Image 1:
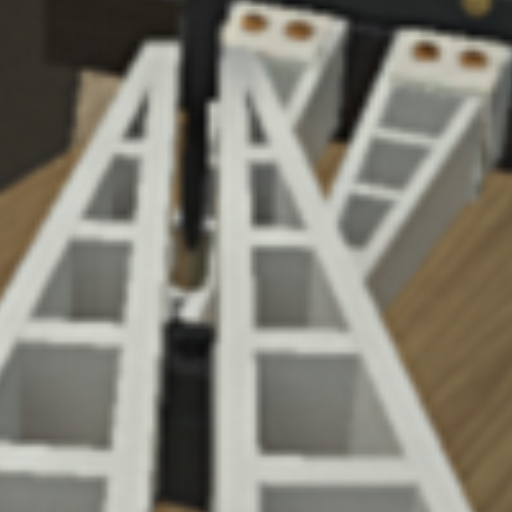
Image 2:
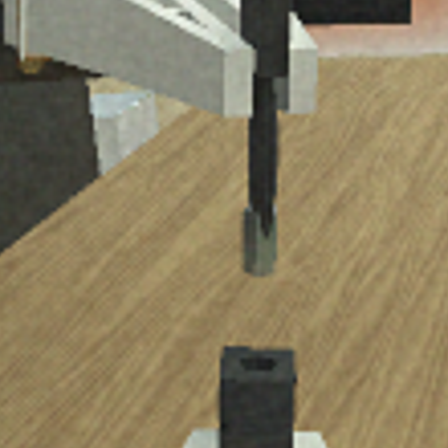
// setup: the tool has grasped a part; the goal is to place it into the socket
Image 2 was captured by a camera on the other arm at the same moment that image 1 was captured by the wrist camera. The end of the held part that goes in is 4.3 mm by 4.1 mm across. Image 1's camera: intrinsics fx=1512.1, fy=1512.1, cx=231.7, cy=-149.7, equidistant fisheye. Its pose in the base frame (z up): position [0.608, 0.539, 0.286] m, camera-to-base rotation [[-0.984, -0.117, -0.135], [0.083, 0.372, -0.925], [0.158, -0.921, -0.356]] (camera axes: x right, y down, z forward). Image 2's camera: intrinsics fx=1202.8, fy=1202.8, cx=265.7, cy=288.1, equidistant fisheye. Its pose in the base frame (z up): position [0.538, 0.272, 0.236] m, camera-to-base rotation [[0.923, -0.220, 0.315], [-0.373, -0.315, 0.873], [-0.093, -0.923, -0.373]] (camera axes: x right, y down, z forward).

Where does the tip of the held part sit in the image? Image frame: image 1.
[188, 283]
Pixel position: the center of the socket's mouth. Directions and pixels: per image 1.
[193, 347]
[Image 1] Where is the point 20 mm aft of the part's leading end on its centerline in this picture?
[196, 130]
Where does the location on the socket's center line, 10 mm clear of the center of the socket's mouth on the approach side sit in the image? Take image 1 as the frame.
[196, 279]
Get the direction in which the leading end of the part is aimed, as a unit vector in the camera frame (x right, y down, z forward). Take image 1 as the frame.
[-0.05, 0.94, 0.33]
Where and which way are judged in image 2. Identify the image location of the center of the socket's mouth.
[258, 363]
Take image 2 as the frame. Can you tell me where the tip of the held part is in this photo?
[260, 271]
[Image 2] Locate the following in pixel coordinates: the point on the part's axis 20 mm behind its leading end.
[263, 115]
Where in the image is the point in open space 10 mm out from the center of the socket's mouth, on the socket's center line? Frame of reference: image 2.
[259, 290]
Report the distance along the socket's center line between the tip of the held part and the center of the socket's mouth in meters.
0.0114 m
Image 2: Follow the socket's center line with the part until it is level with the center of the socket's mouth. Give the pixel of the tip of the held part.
[258, 353]
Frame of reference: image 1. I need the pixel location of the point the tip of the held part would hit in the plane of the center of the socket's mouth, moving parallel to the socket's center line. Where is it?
[185, 361]
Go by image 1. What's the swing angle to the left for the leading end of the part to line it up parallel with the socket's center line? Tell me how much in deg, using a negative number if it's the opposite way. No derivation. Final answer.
-1
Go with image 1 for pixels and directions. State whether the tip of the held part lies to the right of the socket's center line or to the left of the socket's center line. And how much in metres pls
0.0009 m left
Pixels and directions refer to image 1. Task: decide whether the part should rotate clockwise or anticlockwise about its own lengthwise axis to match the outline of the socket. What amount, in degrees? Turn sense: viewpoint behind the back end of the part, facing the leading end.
Can't tell exactly from this view: somewhere between 40 deg clockwise and 13 deg anticlockwise. A closer look or another angle would help.
